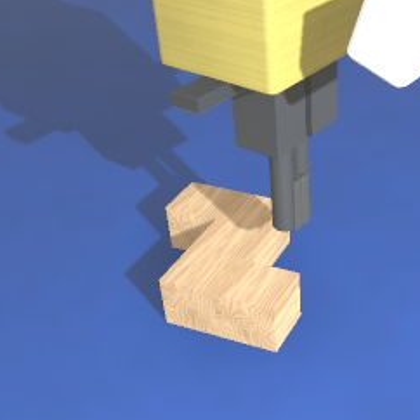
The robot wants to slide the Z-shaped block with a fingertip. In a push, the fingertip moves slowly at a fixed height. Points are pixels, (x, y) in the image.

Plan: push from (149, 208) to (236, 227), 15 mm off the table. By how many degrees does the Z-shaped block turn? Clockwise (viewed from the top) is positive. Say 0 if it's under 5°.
23
